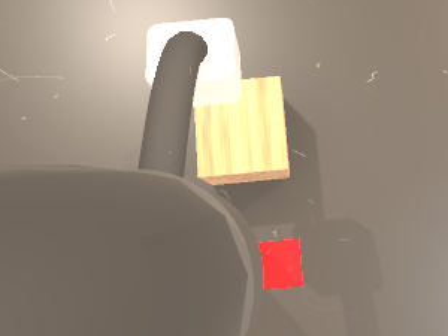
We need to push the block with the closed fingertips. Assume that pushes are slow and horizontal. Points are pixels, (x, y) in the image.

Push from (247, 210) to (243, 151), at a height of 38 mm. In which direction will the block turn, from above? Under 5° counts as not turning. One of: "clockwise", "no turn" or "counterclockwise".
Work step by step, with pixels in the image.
In the image, it goes mostly up.
The center of mass is at (244, 133). Projected to the push's height, it's at (242, 129).
The push's line passes through the center of mass.
Pushing up, through the center of mass, slides it with almost no turn.
Answer: no turn
